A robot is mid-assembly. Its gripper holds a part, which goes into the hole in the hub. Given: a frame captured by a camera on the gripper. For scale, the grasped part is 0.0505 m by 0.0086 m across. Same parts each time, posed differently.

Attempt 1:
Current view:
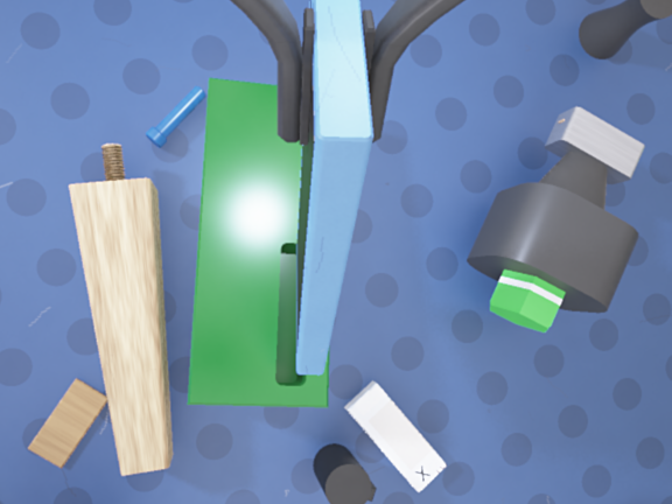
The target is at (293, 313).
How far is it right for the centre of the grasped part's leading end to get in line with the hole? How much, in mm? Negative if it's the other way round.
-2.6

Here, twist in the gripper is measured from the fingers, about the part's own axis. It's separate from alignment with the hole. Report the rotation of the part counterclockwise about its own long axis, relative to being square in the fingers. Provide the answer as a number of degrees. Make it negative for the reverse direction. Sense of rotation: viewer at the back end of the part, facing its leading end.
0

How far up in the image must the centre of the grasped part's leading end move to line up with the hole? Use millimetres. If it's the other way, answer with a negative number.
-1.7

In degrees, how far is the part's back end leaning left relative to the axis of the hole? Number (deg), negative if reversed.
6

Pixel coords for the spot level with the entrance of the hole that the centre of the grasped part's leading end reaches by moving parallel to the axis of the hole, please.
(300, 308)

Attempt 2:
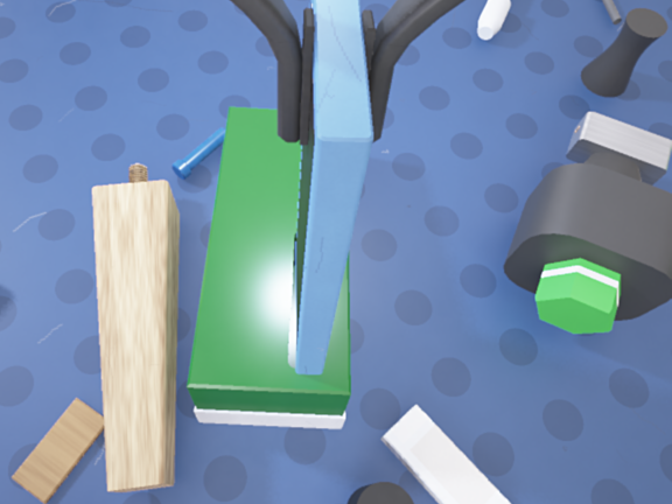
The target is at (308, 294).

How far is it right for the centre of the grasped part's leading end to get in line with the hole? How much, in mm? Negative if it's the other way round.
-0.4

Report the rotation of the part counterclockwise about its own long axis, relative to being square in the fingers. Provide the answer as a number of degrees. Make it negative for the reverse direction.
0

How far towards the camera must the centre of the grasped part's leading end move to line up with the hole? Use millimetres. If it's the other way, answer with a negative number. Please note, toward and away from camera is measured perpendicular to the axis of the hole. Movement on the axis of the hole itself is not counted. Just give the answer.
-3.4

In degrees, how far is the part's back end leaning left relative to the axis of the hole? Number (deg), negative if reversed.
0

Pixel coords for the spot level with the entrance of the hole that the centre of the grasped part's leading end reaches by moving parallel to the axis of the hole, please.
(308, 303)

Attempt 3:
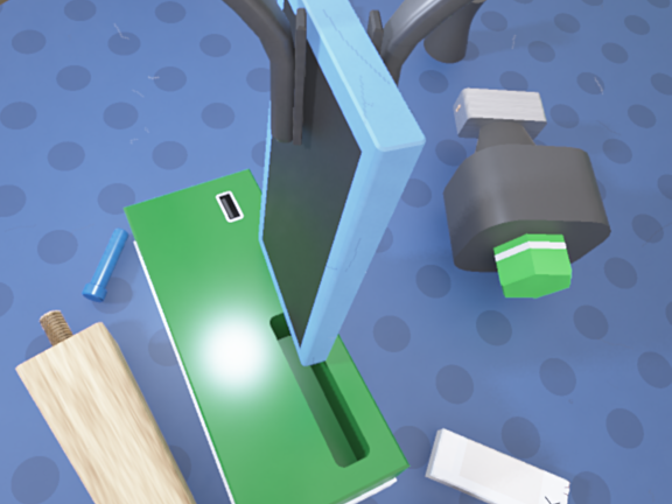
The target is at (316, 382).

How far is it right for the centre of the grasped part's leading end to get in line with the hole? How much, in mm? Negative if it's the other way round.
13.0

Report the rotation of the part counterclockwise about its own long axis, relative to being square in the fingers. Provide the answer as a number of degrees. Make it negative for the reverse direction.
18

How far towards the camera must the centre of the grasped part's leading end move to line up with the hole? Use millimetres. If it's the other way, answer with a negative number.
28.0

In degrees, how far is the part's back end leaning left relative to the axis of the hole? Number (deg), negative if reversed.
-3

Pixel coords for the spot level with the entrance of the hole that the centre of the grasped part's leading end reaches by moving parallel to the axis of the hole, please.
(290, 298)

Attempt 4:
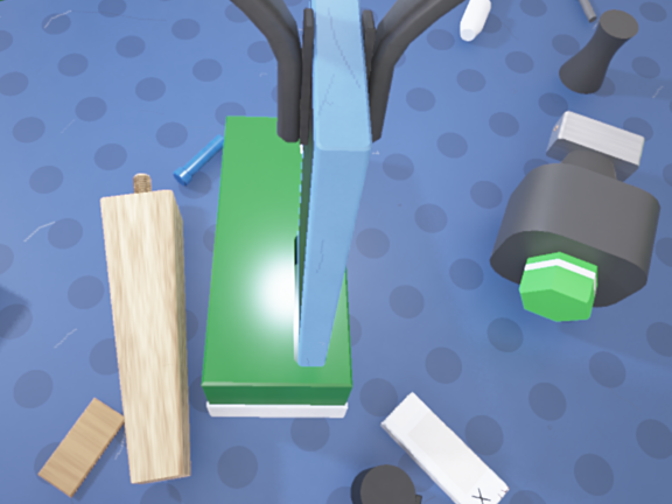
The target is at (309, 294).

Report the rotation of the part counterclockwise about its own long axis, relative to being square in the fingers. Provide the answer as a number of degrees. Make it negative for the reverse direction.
0

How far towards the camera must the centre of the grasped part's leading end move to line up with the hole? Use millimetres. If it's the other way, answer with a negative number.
-6.5

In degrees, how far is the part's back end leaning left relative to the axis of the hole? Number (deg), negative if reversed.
0

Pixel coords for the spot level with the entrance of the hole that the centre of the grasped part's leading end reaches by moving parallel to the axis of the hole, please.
(308, 311)

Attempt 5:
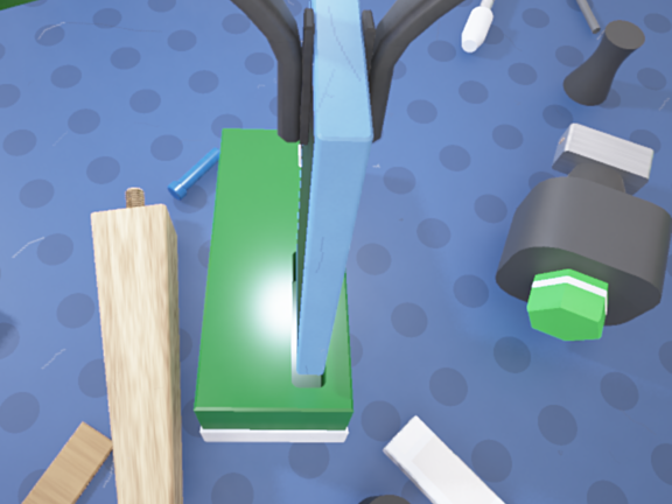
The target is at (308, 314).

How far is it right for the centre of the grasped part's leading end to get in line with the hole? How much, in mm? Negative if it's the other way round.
0.0

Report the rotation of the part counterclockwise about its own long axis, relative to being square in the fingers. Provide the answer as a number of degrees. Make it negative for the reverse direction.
0

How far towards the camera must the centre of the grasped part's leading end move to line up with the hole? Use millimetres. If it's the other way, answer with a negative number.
0.0

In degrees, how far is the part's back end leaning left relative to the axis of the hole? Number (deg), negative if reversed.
0

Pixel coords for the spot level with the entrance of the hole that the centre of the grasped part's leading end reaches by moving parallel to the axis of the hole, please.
(308, 314)

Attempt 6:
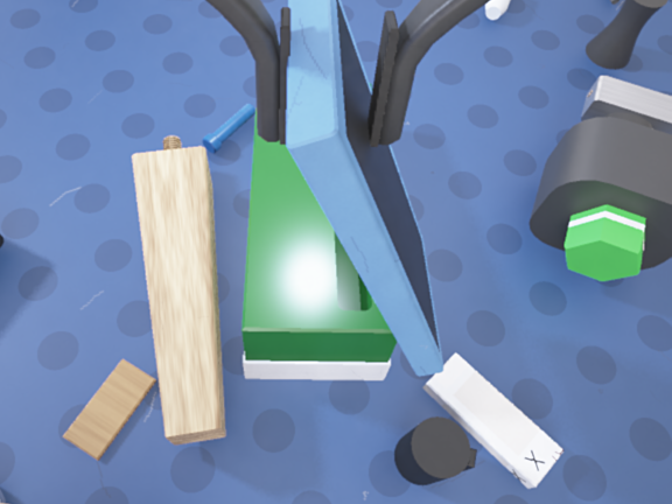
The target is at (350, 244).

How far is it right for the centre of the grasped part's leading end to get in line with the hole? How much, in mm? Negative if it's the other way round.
-27.9

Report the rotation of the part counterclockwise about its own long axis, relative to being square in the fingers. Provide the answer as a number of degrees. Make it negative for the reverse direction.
0

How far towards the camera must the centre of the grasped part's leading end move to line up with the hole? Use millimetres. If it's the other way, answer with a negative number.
-16.0

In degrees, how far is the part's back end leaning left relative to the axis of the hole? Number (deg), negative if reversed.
22

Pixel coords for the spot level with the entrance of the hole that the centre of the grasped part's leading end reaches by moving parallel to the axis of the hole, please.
(418, 304)

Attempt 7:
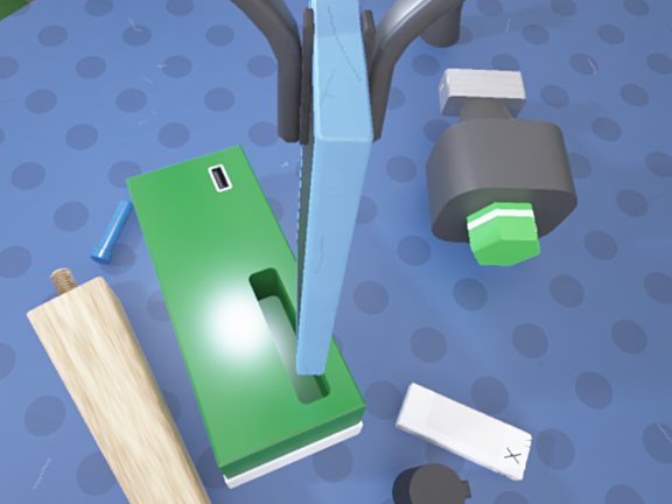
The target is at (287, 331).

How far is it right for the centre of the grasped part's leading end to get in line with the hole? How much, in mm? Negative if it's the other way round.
-7.6

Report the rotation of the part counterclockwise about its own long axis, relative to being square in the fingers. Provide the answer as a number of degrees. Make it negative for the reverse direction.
0

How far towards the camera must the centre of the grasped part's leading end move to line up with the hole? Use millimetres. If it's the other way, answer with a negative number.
5.1

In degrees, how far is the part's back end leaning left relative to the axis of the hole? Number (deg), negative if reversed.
-2

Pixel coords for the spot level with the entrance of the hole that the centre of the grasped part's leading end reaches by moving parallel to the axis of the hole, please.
(308, 317)
